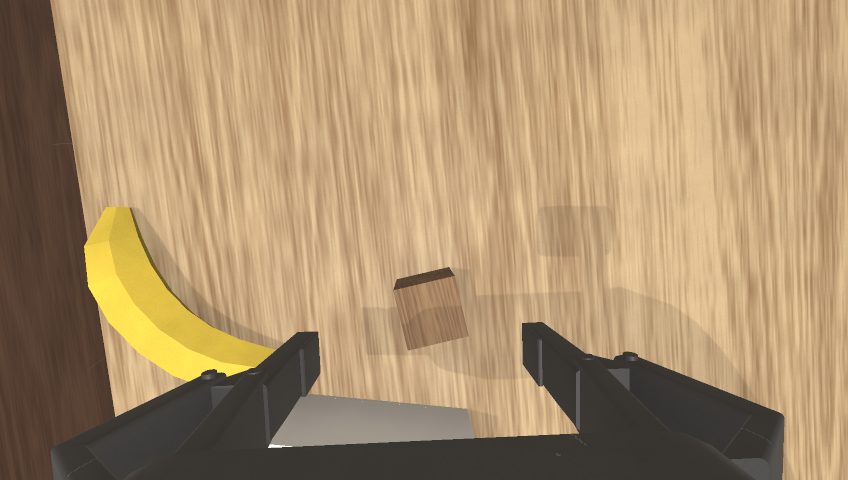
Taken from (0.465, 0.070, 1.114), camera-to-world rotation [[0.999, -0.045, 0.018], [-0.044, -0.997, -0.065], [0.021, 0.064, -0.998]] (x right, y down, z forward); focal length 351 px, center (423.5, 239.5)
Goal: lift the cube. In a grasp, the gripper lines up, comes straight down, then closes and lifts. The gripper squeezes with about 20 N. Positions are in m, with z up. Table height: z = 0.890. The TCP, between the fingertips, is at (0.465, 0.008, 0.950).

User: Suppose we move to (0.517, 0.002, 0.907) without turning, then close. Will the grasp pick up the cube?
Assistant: No
